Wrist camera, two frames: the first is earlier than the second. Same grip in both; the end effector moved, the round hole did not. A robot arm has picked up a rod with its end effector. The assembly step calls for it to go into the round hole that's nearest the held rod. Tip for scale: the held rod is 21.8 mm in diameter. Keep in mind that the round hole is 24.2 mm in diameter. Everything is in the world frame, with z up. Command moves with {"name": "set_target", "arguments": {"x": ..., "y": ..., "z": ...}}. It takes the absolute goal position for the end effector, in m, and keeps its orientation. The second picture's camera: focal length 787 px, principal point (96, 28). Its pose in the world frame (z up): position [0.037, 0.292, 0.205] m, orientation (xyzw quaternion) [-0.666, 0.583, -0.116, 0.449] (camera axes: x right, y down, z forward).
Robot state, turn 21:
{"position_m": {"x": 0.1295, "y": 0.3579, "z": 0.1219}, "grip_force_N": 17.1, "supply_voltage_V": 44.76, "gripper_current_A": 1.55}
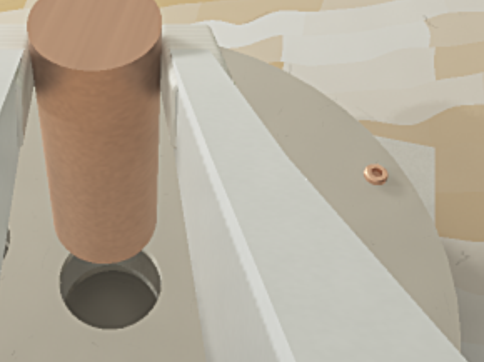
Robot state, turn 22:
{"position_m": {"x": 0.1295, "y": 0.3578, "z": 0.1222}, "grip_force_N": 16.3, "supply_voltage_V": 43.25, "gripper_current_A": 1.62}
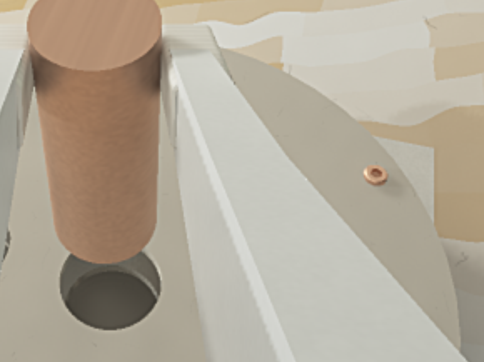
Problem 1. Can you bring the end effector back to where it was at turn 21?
{"name": "set_target", "arguments": {"x": 0.1295, "y": 0.3579, "z": 0.1219}}
